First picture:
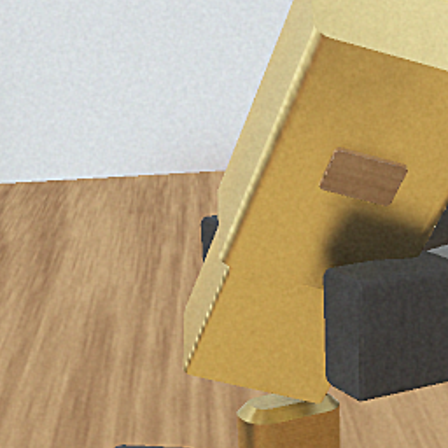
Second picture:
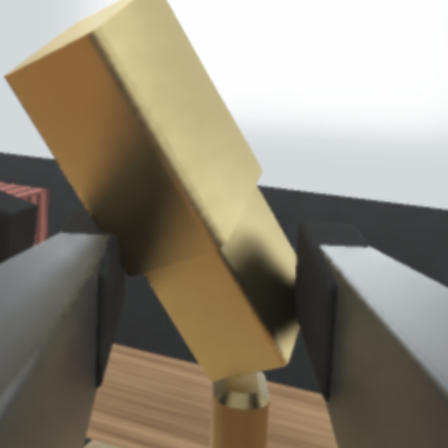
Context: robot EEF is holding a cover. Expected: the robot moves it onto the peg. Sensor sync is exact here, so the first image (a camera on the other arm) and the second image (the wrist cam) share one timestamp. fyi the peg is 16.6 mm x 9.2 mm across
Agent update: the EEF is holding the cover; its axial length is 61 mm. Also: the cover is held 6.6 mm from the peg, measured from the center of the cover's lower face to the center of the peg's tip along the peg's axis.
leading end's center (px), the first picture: [252, 356]
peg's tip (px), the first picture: [287, 397]
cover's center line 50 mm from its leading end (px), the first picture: [374, 96]
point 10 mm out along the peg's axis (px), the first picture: [285, 337]
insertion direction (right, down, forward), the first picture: [0.06, 0.95, 0.31]
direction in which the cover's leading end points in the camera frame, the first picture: [-0.29, 0.70, 0.65]
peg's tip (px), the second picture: [240, 376]
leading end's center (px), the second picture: [263, 331]
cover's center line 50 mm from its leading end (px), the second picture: [119, 87]
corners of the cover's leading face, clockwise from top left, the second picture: [242, 302], [314, 284], [288, 366], [208, 383]
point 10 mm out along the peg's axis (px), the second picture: [243, 320]
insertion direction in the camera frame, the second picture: [-0.03, 0.99, 0.15]
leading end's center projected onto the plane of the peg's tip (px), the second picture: [261, 367]
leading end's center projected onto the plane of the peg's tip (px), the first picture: [253, 395]
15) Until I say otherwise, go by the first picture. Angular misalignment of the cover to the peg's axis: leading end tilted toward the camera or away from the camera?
away
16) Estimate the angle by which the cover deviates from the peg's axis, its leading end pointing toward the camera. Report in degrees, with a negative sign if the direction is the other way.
-24.9
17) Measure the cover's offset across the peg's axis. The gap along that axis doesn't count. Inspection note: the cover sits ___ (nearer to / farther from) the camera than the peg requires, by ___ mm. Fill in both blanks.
Farther from, 2 mm
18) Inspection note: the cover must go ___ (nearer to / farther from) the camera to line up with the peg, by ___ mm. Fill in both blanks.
Nearer to, 2 mm
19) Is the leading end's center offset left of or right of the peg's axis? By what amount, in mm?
left, 5 mm
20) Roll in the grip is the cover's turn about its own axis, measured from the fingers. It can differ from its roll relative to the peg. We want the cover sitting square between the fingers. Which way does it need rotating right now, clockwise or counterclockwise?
It needs rotating counterclockwise, by 19.5°.
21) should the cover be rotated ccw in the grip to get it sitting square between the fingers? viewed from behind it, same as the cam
yes
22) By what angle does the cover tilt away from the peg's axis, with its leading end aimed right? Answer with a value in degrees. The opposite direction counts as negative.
-21.0
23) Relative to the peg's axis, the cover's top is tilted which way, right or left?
right
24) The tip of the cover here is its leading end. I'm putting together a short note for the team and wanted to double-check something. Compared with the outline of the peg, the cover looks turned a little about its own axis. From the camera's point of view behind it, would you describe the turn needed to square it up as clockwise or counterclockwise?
Counterclockwise
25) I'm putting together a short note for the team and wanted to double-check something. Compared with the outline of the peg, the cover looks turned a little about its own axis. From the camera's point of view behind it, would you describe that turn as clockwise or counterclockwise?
Clockwise
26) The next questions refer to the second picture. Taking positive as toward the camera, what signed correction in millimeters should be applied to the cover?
+4 mm
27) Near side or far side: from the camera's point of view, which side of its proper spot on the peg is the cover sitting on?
Far side
